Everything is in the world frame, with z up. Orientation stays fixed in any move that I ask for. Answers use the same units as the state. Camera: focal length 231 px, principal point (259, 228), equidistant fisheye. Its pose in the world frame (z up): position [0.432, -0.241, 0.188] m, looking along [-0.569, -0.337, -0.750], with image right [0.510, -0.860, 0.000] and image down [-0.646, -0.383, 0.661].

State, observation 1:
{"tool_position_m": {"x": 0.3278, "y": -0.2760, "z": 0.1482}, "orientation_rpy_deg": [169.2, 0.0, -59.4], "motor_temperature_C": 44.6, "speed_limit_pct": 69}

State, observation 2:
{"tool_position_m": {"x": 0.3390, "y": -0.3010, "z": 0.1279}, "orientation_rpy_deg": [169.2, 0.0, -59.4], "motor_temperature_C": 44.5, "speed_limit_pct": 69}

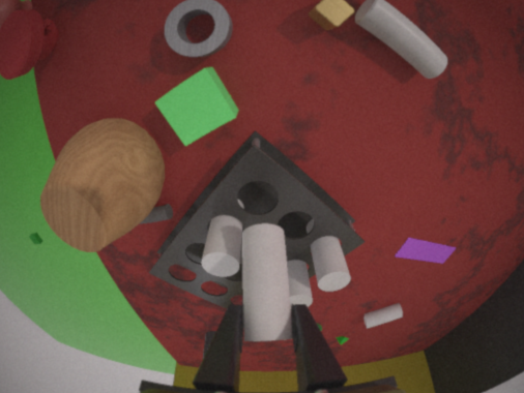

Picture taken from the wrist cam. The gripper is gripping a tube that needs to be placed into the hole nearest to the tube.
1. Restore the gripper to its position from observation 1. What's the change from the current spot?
{"x": -0.0112, "y": 0.0250, "z": 0.0203}

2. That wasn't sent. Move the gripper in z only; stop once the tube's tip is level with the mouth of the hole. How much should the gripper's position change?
{"x": 0.0000, "y": 0.0000, "z": -0.0269}

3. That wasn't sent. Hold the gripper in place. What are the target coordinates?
{"x": 0.3390, "y": -0.3010, "z": 0.1279}
